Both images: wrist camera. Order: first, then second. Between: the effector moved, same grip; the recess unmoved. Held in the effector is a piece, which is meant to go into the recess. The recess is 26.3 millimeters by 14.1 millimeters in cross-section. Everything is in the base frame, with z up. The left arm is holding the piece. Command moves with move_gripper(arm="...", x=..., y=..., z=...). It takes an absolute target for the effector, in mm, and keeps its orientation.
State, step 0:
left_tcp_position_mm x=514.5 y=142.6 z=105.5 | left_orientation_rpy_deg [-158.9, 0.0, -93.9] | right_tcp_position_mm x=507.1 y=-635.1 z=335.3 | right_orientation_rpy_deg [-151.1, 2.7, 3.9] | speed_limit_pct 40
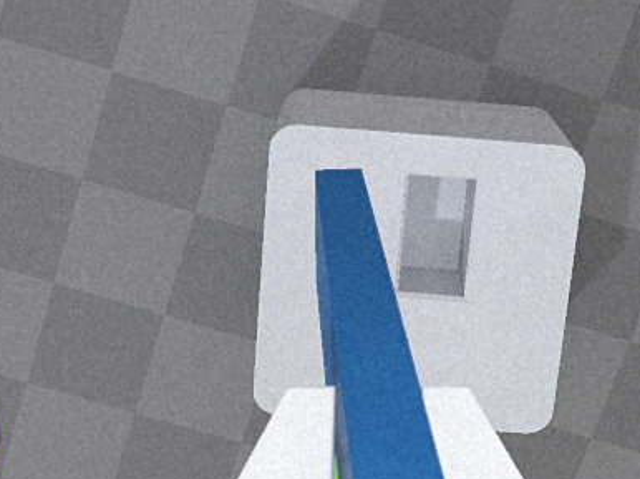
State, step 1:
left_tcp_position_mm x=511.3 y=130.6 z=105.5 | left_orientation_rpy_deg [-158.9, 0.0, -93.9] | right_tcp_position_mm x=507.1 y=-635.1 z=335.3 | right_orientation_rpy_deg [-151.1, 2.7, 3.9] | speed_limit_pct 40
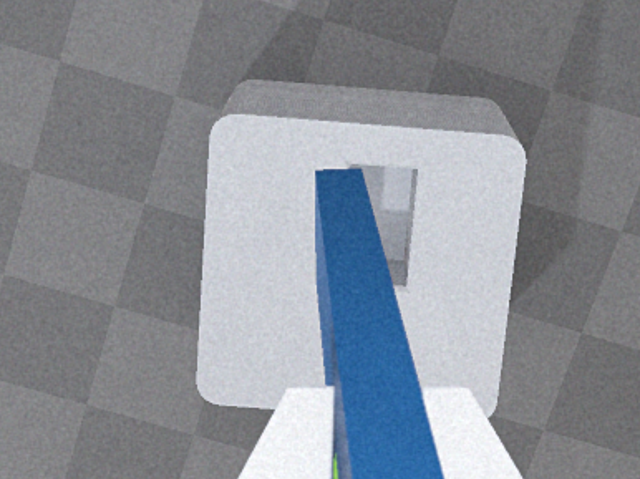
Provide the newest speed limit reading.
40%
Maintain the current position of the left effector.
move_gripper(arm="left", x=511.3, y=130.6, z=105.5)
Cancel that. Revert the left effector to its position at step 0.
move_gripper(arm="left", x=514.5, y=142.6, z=105.5)
